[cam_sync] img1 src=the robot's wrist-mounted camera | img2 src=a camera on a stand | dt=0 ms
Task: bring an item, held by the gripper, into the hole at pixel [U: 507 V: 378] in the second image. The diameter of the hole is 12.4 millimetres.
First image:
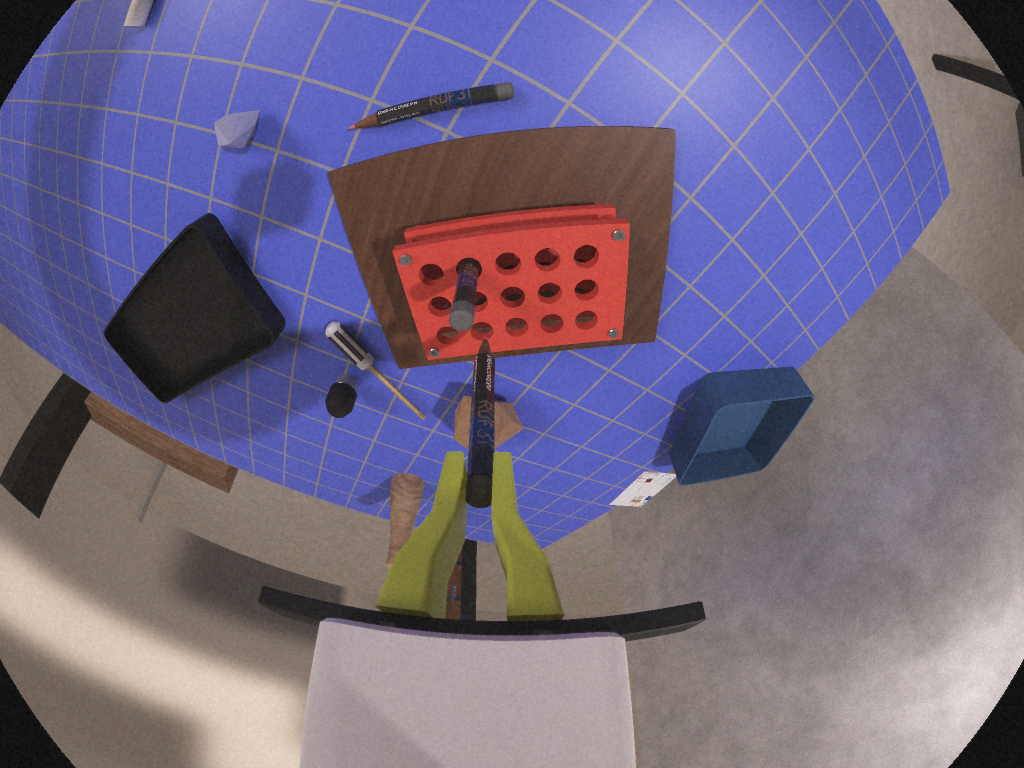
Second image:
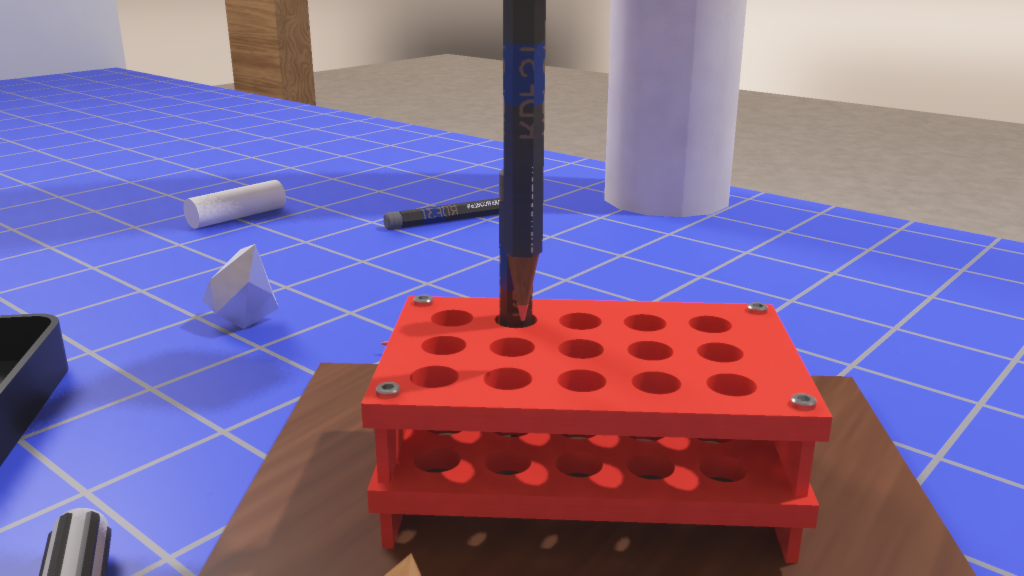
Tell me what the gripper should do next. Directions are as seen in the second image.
Move the item 3.7 mm left and 6.4 mm toward the camera. Then guide it straight in.
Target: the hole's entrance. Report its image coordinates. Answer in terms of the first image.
[481, 331]
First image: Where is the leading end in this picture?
[485, 335]
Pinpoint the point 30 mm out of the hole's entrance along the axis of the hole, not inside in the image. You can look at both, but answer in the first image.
[479, 369]
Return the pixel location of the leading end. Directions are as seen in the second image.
[522, 320]
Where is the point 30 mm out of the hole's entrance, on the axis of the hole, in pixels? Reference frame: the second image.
[507, 266]
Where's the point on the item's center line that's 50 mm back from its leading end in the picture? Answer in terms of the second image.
[523, 122]
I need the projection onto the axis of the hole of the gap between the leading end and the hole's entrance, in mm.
13.2 mm
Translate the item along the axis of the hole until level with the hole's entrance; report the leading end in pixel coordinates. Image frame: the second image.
[522, 367]
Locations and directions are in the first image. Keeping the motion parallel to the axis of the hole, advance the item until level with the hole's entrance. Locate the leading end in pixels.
[486, 320]
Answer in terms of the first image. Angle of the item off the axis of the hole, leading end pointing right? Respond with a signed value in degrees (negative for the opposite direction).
0
